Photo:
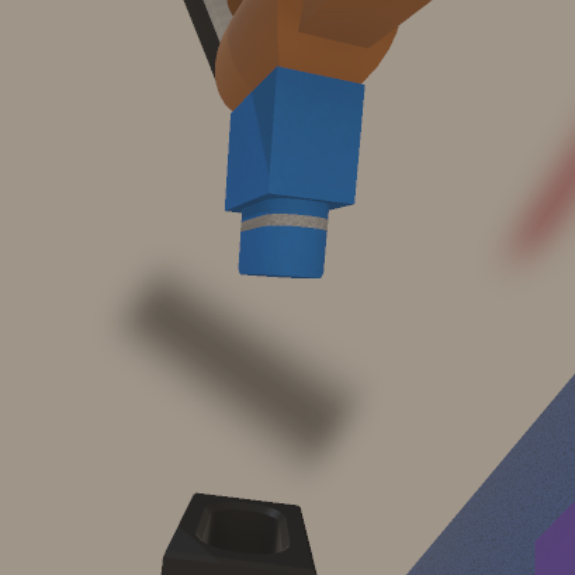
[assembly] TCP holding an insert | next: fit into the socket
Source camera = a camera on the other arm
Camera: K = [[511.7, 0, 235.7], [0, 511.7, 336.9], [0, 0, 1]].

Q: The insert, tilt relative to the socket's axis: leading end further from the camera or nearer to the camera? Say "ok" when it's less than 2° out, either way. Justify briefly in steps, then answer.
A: If it were straight, the insert would be seen about 99° from end-on
It's seen about 91° from end-on
Its back end leans 99 - 91 = 8° nearer to the camera, so its leading end points further from the camera
Answer: Further
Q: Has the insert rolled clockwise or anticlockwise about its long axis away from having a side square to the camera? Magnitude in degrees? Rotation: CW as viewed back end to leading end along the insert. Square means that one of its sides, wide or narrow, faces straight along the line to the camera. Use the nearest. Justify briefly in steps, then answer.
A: Across its leading end, its midline runs from (250, 274) to (305, 278)
Square to the camera, that would run from (248, 274) to (307, 278)
So it's rolled about 22° anticlockwise
Answer: 22° anticlockwise
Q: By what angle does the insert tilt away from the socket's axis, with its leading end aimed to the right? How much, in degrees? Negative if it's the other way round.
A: +2
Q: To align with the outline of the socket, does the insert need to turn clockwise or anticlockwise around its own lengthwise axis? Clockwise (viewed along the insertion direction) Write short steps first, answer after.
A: Across its leading end, its midline runs from (250, 274) to (305, 278)
Matched to the socket, that would run from (248, 274) to (307, 278)
So it's rolled about 21° anticlockwise
Answer: Clockwise
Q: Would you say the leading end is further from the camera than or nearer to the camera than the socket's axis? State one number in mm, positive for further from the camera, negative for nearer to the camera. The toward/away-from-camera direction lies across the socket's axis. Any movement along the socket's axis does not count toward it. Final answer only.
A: +5.9
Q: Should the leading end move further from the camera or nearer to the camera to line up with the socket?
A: Nearer
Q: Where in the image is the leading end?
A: (278, 276)
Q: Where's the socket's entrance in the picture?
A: (244, 524)
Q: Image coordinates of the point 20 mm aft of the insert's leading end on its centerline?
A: (291, 100)
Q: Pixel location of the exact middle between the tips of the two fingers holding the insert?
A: (315, 13)
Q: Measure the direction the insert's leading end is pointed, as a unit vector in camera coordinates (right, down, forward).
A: [-0.07, 0.99, 0.10]
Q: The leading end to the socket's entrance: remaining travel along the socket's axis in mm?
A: 27.5 mm
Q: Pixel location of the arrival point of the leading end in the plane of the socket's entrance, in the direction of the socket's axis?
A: (253, 508)
